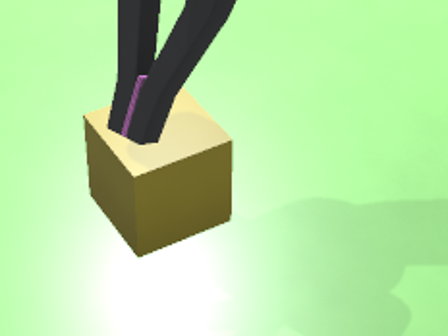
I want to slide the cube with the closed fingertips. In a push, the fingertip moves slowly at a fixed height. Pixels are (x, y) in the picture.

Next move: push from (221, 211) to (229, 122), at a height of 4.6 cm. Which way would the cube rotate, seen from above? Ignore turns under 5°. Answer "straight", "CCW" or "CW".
CCW
